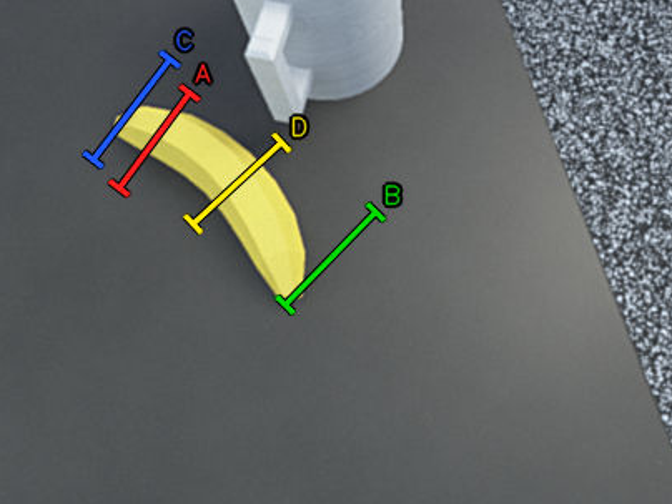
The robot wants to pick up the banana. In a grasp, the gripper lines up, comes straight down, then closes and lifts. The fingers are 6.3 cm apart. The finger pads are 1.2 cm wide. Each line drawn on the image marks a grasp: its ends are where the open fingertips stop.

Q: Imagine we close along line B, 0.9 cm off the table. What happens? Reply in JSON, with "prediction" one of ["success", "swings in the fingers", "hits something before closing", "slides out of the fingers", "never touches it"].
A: {"prediction": "slides out of the fingers"}
